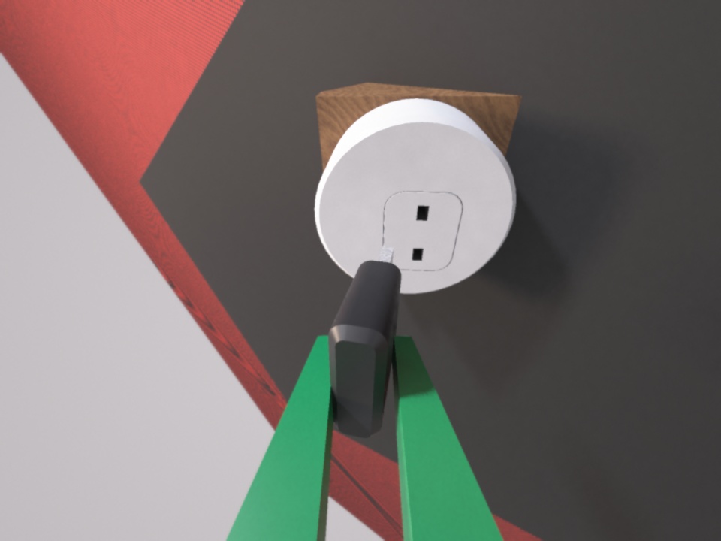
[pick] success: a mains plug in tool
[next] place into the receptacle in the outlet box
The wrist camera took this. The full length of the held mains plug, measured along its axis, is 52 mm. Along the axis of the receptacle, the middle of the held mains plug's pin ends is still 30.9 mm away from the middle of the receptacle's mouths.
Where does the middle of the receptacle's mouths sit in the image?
[419, 235]
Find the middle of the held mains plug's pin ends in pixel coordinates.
[386, 280]
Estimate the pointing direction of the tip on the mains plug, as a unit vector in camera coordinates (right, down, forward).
[0.20, -0.49, 0.85]
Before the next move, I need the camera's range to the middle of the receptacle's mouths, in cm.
13.9 cm
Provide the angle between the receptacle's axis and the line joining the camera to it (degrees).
32.5
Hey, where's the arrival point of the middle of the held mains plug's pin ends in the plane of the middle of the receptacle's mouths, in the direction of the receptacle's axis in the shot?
[386, 236]
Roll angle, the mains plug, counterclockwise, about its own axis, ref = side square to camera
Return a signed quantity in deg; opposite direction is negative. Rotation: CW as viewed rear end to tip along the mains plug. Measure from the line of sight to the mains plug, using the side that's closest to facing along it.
+9.6
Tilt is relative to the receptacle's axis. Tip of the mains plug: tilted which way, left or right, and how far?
6.5° to the right
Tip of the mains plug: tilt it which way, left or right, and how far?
6.5° to the left
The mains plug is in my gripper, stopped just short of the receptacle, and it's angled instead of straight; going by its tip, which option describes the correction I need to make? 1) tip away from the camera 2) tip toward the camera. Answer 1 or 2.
2
